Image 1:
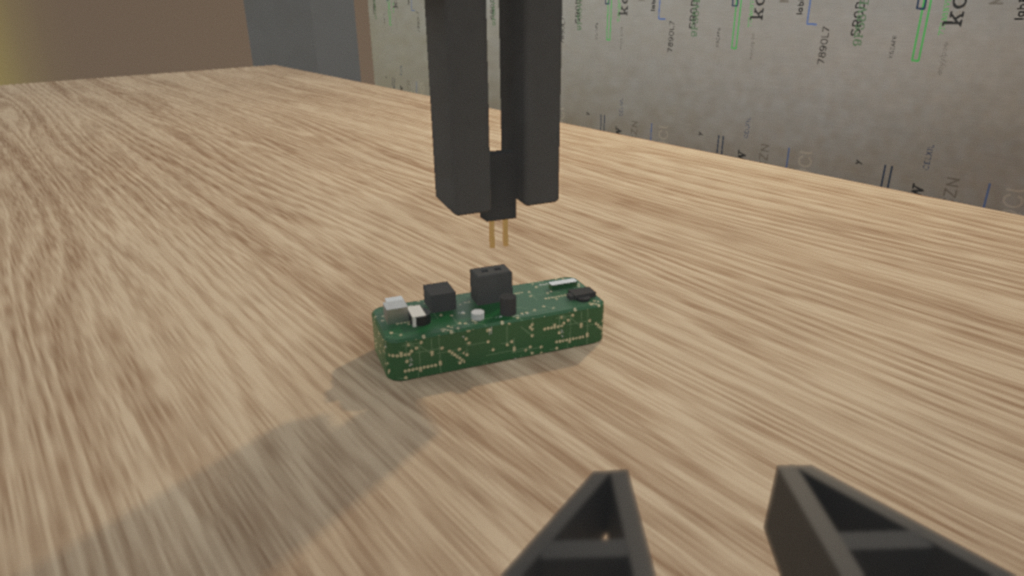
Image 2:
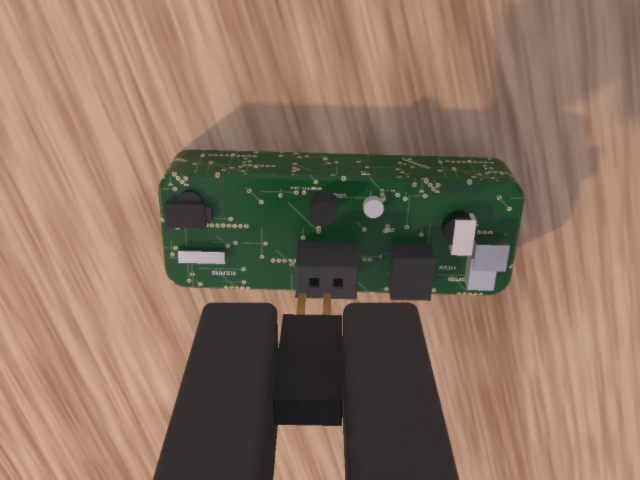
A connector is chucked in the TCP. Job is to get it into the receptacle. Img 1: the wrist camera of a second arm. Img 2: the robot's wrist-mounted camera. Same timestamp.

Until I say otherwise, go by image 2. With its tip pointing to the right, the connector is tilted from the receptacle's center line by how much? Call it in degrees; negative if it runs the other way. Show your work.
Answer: Tip at (314, 296)
30 mm back along its center line: (308, 398)
If it were straight, that would be at (311, 392)
The difference has a component of 2.9 px to the left
At about 6.08 px/mm, that's 2.9 / 6.08 = 0.5 mm
Its back end leans asin(0.5 / 30) = 1° that way, so its tip points to the right
So: 1
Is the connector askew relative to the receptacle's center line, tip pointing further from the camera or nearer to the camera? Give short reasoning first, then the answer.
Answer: Tip at (314, 296)
30 mm back along its center line: (308, 398)
If it were straight, that would be at (311, 392)
The difference has a component of 6.7 px further from the camera
At about 4.81 px/mm, that's 6.7 / 4.81 = 1.4 mm
Its back end leans asin(1.4 / 30) = 3° that way, so its tip points nearer to the camera
So: Nearer
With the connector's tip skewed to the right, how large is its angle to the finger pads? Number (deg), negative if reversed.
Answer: 2
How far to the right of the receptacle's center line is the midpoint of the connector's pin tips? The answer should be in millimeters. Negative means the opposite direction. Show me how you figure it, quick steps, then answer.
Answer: Tip at (314, 296), receptacle at (326, 283)
Gap along the axis ≈ 9.3 mm
Pushed straight in, it lands at (315, 273)
Its miss has a component of 11.1 px to the left
Scale that way ≈ 4.66 px/mm
Offset = 11.1 / 4.66 = 2.4 mm
So: -2.4
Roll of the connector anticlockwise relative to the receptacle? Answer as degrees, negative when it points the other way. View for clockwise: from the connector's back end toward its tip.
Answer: 1
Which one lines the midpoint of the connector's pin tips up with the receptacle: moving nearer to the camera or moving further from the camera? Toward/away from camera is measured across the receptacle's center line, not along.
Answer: Further
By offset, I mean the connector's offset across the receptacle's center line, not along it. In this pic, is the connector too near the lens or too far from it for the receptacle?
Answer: Too near
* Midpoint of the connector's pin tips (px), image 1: (498, 246)
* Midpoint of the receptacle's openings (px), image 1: (490, 269)
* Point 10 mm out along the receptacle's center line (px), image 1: (490, 243)
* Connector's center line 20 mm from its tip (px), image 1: (497, 190)
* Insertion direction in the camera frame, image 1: [0.01, 0.92, 0.39]
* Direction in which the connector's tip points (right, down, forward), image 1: [0.01, 0.94, 0.35]
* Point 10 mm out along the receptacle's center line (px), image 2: (326, 308)
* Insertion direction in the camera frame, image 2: [0.01, -0.45, 0.89]
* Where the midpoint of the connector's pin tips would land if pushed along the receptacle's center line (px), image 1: (499, 271)
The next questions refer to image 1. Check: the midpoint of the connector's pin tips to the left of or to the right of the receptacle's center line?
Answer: Right
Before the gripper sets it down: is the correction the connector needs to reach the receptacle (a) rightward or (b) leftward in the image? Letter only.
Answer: b
